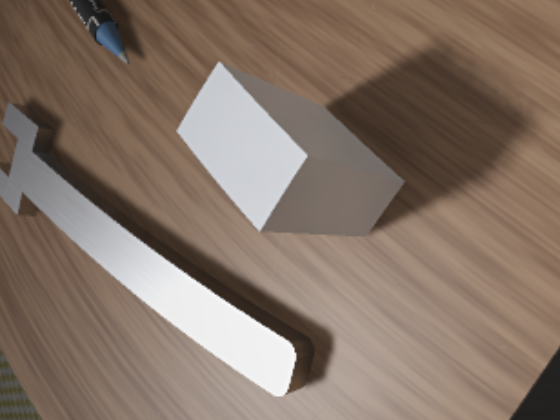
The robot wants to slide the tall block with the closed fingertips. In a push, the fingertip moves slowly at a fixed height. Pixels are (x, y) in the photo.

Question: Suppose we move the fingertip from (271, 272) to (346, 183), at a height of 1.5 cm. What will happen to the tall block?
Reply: It slides, and turns counterclockwise by about 45° (seen from above).
